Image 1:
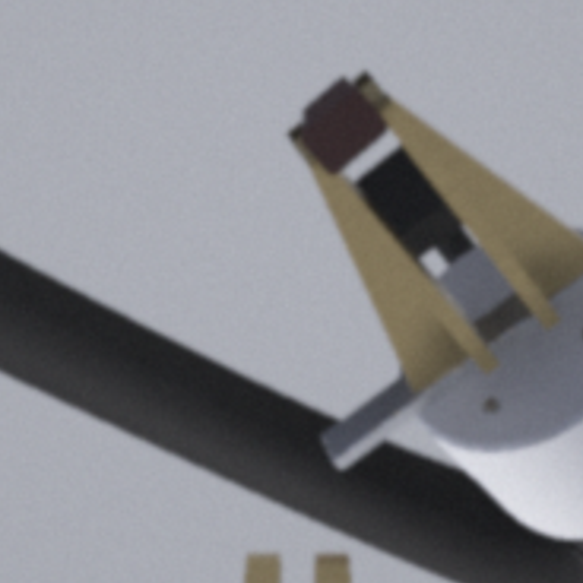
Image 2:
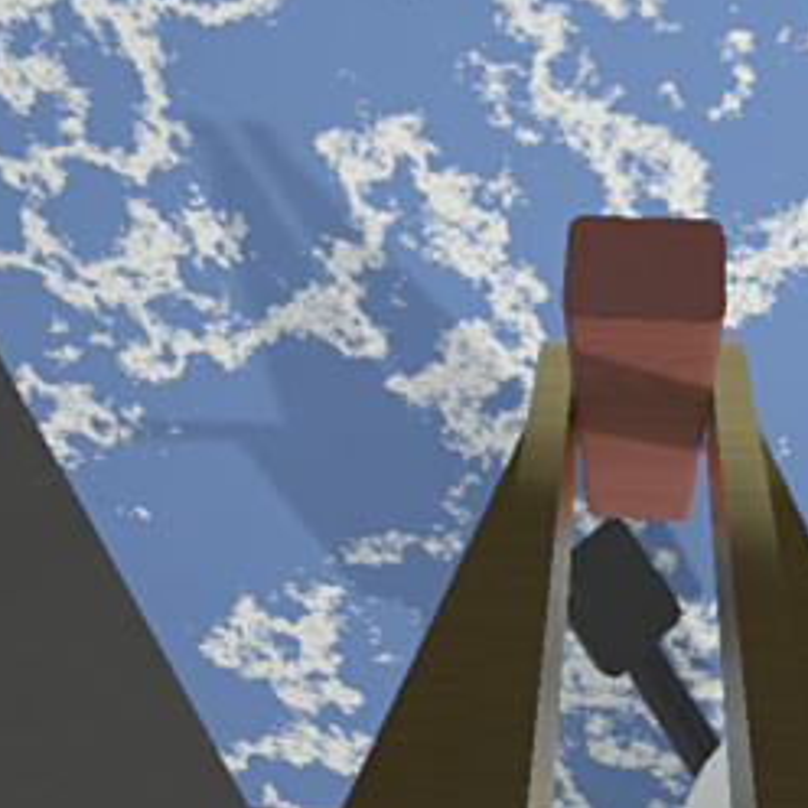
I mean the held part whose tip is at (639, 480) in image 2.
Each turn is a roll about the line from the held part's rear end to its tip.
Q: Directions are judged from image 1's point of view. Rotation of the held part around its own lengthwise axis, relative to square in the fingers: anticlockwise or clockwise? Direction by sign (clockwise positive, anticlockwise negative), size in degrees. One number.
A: -2
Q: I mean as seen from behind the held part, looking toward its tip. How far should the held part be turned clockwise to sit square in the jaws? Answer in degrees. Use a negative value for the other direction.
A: -2
